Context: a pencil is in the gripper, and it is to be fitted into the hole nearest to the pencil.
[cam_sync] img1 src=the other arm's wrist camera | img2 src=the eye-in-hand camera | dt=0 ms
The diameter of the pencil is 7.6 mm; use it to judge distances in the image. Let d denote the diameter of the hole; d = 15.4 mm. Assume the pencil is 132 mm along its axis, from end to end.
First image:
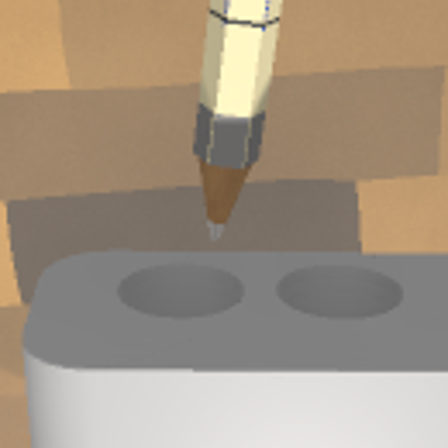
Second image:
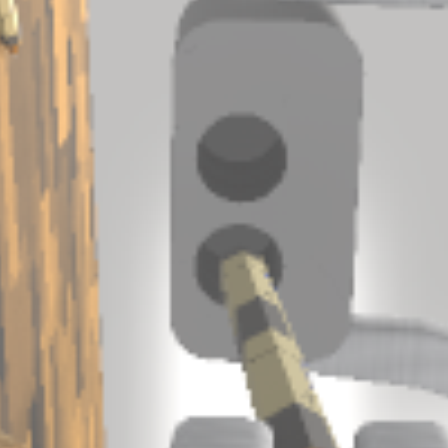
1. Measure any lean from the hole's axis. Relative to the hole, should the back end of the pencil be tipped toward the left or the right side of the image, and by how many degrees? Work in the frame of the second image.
Toward the left side, 3 degrees
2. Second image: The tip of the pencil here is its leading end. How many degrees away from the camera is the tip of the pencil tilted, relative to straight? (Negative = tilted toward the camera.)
6°
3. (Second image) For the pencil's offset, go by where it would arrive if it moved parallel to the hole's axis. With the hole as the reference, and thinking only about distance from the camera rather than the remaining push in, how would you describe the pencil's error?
Closer to the camera than the target
